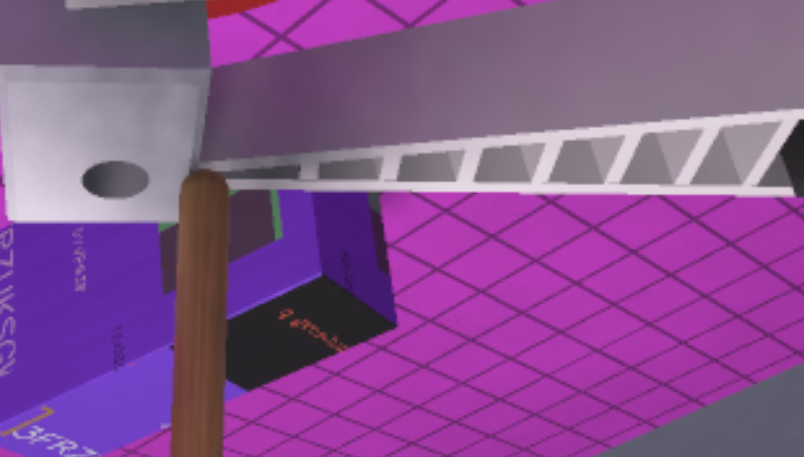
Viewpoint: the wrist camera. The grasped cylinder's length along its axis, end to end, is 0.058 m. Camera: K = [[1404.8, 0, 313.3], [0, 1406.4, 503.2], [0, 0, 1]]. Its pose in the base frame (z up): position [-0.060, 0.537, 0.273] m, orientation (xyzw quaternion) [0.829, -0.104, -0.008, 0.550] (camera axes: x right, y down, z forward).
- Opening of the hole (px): [115, 180]
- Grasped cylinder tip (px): [205, 172]
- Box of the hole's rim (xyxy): [81, 161, 149, 198]
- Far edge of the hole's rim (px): [117, 199]
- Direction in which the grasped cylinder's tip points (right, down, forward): [0.01, -0.97, 0.25]
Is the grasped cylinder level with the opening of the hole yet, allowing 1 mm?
Yes
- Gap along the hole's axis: 0 mm
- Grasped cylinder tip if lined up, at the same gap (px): [115, 182]
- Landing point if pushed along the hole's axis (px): [205, 170]
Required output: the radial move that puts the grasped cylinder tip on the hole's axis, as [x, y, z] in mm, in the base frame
[-11.1, 1.4, -0.1]
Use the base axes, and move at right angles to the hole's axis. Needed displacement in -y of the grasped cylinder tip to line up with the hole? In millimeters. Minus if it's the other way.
-1
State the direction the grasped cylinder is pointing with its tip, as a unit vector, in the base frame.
[0.14, 0.14, -0.98]
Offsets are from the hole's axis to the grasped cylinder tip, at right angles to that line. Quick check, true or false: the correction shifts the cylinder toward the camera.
False
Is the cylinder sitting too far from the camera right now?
No
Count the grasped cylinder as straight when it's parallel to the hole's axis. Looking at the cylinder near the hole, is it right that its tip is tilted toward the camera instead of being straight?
Yes
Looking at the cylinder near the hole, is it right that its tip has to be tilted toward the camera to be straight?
No
